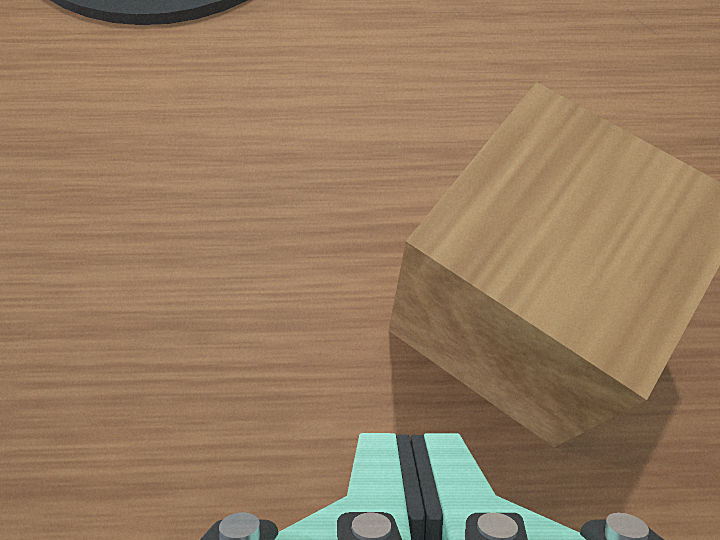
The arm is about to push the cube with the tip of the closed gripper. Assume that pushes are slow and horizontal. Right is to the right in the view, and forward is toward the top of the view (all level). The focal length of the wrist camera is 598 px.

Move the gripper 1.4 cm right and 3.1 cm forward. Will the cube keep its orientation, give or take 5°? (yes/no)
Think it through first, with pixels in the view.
The push goes from (408, 475) to (475, 299).
In the view, it goes mostly up.
The center of mass is at (545, 274). Projected to the push's height, it's at (557, 258).
The push's line passes left of the center of mass.
Pushing up, left of the center of mass, turns it clockwise.
Answer: no

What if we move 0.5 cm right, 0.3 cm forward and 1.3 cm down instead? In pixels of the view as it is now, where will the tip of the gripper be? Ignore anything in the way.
(430, 467)

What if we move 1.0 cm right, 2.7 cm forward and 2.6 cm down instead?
(436, 362)
